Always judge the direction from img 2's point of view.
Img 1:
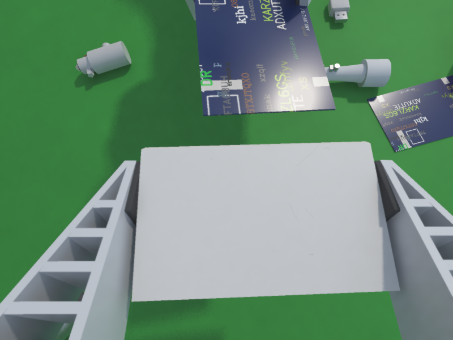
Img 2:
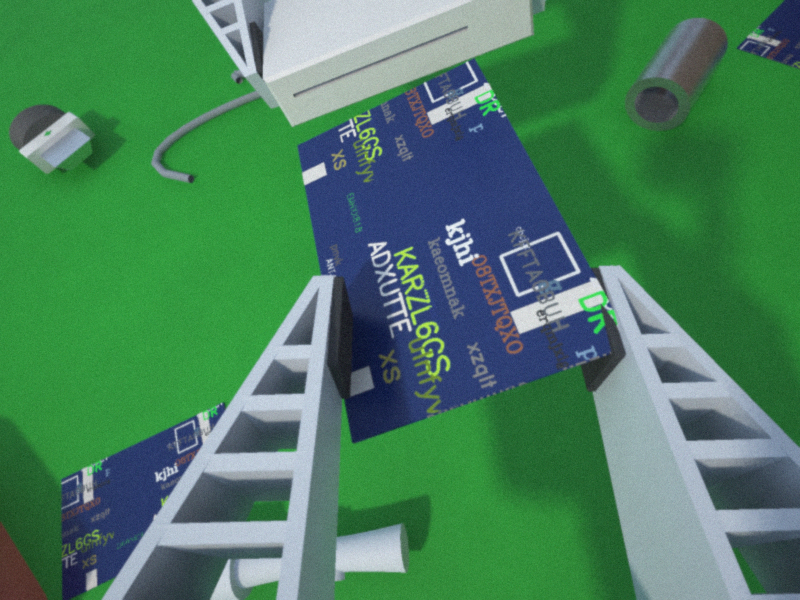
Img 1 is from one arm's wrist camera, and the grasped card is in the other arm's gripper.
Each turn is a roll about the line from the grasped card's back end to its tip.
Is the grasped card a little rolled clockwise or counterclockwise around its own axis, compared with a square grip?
Counterclockwise
